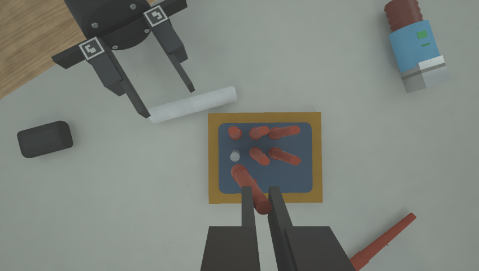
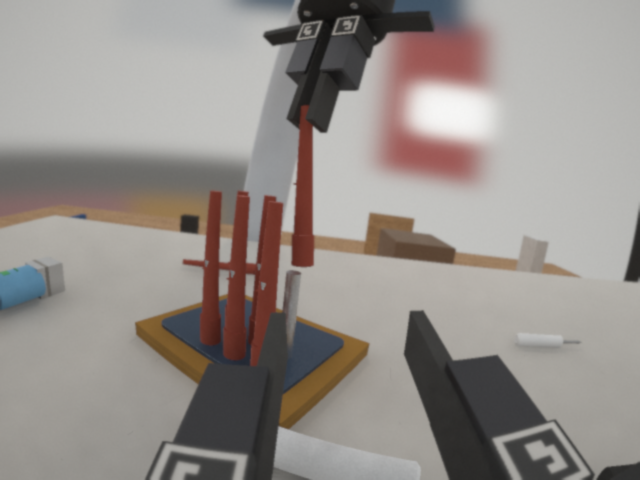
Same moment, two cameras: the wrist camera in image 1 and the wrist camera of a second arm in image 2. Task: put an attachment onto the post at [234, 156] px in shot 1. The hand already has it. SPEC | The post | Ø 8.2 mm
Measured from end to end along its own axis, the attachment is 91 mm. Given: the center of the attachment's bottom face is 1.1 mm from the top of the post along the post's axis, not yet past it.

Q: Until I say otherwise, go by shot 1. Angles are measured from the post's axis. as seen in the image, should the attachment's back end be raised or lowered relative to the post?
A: it should be raised.
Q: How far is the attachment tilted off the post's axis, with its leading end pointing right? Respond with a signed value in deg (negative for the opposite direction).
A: -7
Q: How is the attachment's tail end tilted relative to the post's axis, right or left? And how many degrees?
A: right, 7°
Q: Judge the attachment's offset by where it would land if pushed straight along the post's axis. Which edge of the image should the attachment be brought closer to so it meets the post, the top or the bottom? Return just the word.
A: top
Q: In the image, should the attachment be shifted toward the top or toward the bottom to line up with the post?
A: Toward the top
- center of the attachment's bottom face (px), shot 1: (238,171)
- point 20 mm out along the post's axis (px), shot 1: (234,159)
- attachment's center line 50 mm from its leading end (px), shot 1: (248,185)
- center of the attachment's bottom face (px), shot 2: (302,265)
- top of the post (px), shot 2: (293,272)
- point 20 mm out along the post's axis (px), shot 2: (297,236)
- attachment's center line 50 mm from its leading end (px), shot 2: (304,177)
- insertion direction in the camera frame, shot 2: [-0.12, 0.97, 0.19]
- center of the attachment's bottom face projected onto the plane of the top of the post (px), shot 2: (302,267)
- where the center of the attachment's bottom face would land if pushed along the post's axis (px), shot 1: (238,171)
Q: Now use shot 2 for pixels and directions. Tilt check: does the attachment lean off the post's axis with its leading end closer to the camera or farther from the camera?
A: closer
